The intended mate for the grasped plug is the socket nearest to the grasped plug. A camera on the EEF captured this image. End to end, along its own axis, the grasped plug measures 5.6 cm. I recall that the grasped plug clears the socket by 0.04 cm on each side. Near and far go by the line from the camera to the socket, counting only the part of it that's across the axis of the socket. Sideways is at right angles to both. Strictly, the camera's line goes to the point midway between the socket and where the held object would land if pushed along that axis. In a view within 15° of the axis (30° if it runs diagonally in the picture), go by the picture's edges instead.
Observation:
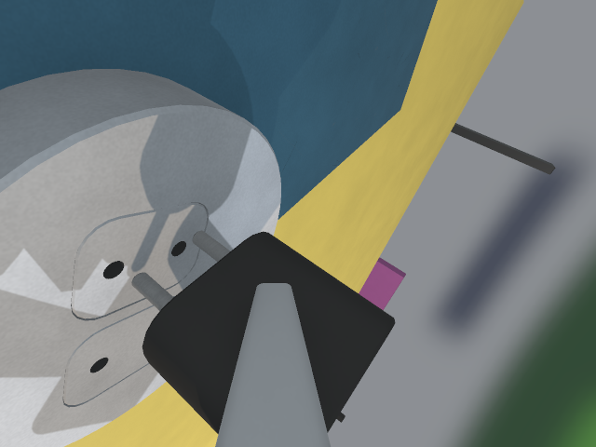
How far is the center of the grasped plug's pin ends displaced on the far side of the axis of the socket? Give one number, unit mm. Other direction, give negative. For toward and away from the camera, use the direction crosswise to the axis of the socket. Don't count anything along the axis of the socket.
3.3
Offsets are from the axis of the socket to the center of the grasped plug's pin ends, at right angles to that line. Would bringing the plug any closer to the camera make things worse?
No
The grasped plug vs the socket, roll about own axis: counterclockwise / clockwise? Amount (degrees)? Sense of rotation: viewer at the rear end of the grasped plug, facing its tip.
25.1 degrees counterclockwise
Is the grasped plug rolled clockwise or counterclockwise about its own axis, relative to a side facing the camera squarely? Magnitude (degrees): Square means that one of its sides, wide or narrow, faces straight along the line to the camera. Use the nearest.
19.8 degrees clockwise
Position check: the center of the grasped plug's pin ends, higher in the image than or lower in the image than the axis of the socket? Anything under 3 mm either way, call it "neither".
higher
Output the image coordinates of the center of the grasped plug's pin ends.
[169, 256]
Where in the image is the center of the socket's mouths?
[149, 258]
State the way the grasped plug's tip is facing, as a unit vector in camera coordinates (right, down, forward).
[-0.79, -0.51, 0.35]
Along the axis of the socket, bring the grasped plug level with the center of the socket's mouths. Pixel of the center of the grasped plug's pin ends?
[165, 252]
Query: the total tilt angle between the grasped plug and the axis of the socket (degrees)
0.0
